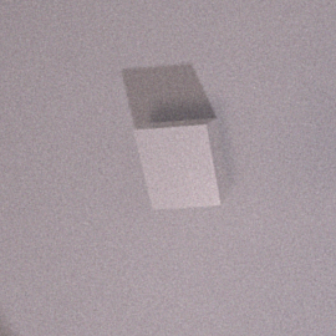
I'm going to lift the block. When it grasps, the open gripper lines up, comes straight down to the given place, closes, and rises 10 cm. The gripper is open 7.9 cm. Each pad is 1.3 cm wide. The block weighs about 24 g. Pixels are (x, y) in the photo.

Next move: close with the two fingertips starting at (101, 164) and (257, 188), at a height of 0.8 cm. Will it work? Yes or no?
Yes
